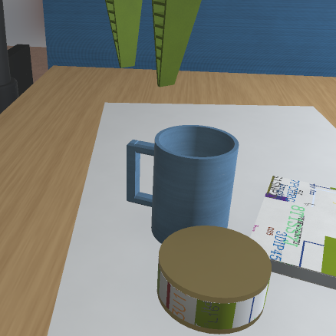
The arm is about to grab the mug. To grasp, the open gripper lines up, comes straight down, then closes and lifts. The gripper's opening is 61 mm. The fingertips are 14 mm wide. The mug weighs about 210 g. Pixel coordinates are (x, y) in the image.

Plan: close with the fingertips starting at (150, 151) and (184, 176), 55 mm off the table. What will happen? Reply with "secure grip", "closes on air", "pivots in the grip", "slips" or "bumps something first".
secure grip
